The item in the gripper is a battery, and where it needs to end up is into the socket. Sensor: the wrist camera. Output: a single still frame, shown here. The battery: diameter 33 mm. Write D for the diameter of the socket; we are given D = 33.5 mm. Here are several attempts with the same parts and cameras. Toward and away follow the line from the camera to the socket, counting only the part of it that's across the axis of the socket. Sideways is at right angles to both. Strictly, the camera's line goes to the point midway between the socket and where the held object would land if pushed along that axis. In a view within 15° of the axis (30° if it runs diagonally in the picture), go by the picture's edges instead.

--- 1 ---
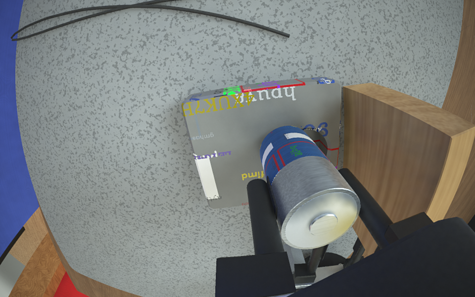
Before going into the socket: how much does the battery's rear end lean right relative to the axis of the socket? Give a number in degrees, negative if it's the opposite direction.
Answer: 0.0
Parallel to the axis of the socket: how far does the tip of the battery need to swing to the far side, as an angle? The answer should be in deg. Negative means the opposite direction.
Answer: 0.0
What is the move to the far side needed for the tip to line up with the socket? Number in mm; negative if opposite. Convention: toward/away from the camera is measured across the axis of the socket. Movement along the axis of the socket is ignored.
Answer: 11
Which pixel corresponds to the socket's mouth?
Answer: (305, 155)

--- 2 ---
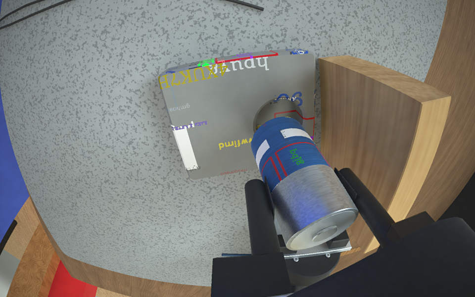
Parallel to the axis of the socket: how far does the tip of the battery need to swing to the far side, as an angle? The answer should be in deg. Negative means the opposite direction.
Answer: 9.6
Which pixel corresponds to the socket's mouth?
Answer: (280, 124)
